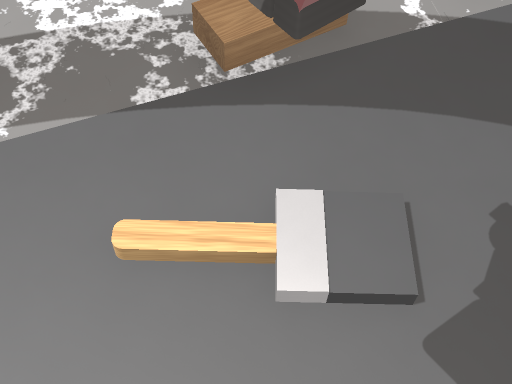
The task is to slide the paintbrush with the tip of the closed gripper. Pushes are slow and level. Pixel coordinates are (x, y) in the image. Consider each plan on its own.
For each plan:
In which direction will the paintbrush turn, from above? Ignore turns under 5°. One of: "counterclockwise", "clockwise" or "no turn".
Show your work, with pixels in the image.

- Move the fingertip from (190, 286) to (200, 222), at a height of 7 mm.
Center of mass: (294, 243)
Looking along the push, its line passes 52 mm left of the center of mass.
Pushing on the left turns it clockwise.
Answer: clockwise

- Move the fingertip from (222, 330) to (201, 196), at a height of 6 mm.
Center of mass: (294, 243)
Looking along the push, its line passes 45 mm left of the center of mass.
Pushing on the left turns it clockwise.
Answer: clockwise

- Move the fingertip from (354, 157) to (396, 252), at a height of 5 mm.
Center of mass: (294, 243)
Looking along the push, its line passes 52 mm left of the center of mass.
Pushing on the left turns it clockwise.
Answer: clockwise

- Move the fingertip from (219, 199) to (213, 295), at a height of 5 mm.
Center of mass: (294, 243)
Looking along the push, its line passes 42 mm right of the center of mass.
Pushing on the right turns it counterclockwise.
Answer: counterclockwise

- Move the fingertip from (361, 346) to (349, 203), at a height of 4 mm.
Center of mass: (294, 243)
Looking along the push, its line passes 32 mm right of the center of mass.
Pushing on the right turns it counterclockwise.
Answer: counterclockwise

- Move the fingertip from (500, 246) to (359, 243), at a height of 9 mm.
Center of mass: (294, 243)
The line of the push goes through the center of mass.
That leaves almost no lever to turn it.
Answer: no turn

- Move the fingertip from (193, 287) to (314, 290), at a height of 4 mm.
Center of mass: (294, 243)
Looking along the push, its line passes 26 mm right of the center of mass.
Pushing on the right turns it counterclockwise.
Answer: counterclockwise

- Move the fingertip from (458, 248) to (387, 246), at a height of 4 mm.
Center of mass: (294, 243)
Looking along the push, its line passes 1 mm right of the center of mass.
That leaves almost no lever to turn it.
Answer: no turn
